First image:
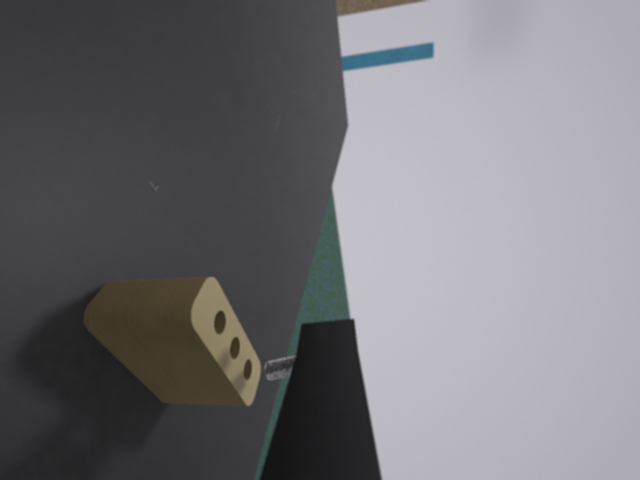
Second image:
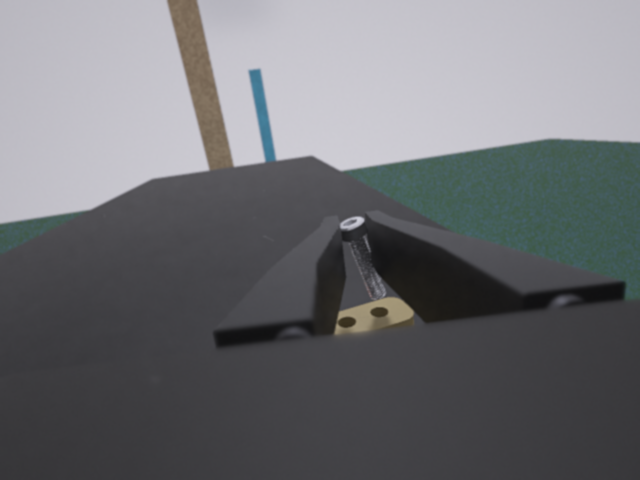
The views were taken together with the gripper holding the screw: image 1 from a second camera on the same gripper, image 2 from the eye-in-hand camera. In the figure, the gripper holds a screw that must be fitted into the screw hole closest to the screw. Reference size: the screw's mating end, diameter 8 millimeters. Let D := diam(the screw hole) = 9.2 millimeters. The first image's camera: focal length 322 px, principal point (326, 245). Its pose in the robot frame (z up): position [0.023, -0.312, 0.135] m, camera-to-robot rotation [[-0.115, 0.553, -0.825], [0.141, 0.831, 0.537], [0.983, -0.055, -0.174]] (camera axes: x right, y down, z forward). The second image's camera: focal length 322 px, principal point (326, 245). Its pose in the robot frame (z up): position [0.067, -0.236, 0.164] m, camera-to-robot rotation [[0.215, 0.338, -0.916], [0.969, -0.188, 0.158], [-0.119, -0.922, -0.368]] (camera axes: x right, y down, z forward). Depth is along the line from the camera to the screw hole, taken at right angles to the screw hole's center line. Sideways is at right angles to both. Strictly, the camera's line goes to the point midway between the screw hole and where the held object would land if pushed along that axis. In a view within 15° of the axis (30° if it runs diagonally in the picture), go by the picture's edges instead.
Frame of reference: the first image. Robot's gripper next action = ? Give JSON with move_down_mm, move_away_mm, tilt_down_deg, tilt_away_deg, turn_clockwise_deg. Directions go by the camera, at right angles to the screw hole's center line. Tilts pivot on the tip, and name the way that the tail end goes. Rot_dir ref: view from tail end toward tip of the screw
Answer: {"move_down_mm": -0.4, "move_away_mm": 0.6, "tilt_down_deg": 10, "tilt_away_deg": 11, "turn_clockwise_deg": 0}
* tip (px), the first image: (268, 370)
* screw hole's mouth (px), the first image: (247, 369)
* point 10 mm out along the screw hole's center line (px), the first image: (268, 369)
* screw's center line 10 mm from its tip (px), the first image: (288, 366)
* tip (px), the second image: (378, 295)
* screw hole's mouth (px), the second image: (379, 311)
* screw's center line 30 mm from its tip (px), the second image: (357, 241)
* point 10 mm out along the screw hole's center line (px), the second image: (378, 294)
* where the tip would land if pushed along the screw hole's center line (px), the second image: (379, 312)
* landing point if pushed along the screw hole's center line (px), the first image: (247, 370)

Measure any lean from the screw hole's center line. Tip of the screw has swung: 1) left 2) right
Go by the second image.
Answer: 2

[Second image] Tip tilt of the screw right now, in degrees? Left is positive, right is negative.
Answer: -14°
